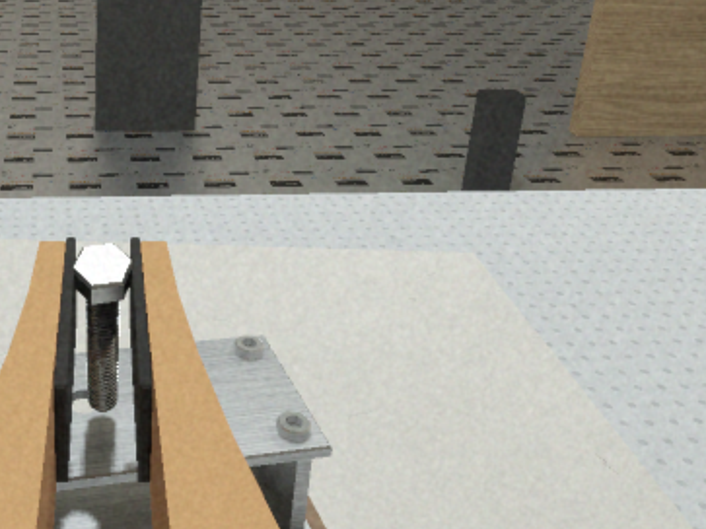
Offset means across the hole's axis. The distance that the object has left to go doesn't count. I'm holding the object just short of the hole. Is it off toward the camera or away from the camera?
It's off toward the camera.
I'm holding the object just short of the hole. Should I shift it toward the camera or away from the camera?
I should shift it away from the camera.
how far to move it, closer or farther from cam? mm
farther, 5 mm
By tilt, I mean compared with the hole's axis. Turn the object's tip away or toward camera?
toward
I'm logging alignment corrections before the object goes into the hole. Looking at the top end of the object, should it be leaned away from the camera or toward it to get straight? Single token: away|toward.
away
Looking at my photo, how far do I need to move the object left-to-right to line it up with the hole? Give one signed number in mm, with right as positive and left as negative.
-4 mm
